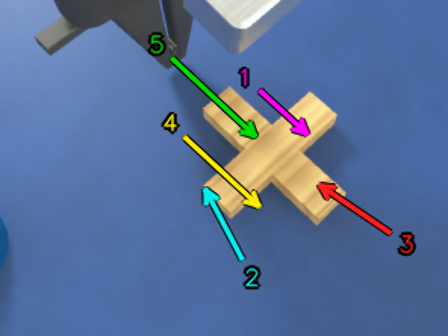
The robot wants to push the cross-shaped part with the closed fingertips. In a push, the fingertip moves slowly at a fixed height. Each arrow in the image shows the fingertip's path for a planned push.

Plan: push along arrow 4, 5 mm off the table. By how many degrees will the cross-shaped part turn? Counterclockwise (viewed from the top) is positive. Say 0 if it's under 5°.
35
